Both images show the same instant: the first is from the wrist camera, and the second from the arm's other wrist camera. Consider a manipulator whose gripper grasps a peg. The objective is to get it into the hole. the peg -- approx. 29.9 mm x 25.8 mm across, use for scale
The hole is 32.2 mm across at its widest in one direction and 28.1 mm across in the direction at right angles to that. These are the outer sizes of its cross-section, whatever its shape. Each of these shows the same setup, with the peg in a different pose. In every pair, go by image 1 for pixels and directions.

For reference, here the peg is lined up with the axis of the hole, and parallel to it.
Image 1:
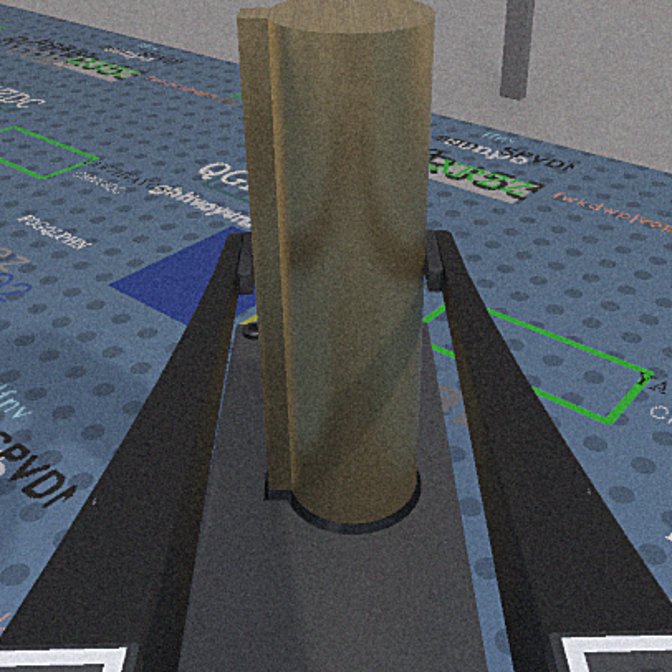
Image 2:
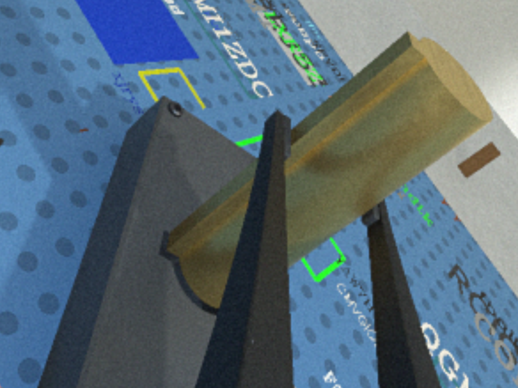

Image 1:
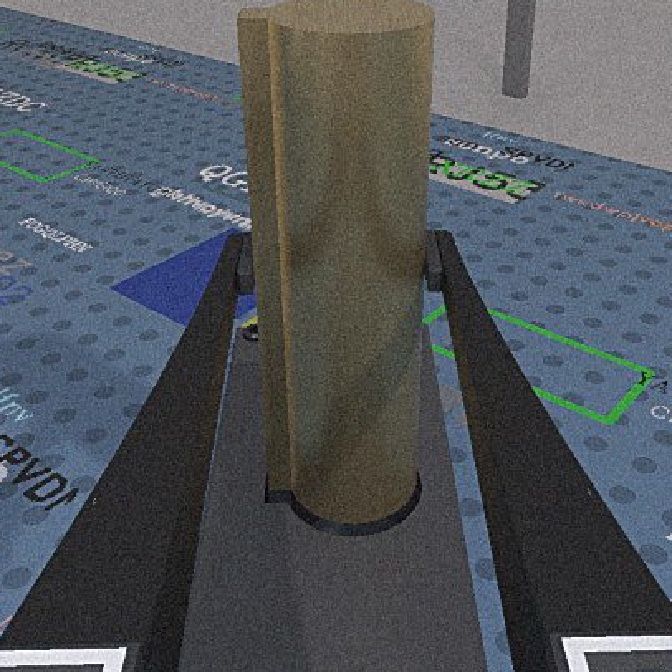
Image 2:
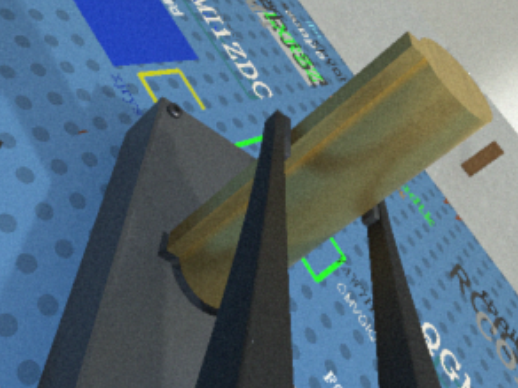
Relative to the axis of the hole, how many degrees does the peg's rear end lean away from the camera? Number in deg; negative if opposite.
0
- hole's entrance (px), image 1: (353, 485)
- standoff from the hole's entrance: 2.3 mm
